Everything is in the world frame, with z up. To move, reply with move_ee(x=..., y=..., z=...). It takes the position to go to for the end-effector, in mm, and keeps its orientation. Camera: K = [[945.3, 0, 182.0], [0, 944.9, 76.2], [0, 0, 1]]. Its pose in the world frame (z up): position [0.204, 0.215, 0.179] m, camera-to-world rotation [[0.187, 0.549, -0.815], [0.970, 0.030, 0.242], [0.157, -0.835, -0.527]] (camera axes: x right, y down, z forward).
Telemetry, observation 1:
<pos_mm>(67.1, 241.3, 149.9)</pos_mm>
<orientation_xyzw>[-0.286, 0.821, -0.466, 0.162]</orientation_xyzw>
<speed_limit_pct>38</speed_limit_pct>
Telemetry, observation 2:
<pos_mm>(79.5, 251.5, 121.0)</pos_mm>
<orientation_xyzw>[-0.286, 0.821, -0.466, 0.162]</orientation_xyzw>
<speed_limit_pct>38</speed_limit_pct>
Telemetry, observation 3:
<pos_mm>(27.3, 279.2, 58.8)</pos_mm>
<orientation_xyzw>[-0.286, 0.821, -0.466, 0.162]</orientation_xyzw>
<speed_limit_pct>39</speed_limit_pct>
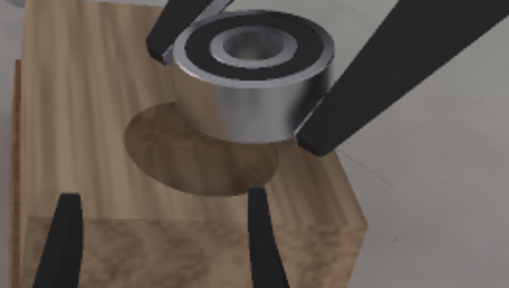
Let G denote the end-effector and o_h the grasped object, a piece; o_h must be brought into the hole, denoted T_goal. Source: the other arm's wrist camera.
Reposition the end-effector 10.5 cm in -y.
move_ee(x=27.3, y=174.2, z=58.8)
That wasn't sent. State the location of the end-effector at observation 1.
(67.1, 241.3, 149.9)
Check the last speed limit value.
39%
